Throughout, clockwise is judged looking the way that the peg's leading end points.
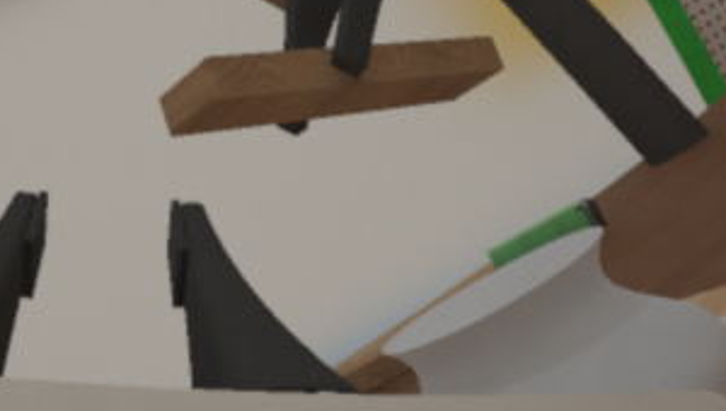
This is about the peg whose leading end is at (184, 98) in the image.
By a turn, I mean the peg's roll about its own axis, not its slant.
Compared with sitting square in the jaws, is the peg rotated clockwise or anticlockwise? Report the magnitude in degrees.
anticlockwise, 8°

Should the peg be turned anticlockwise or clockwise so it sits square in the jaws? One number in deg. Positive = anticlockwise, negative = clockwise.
-8
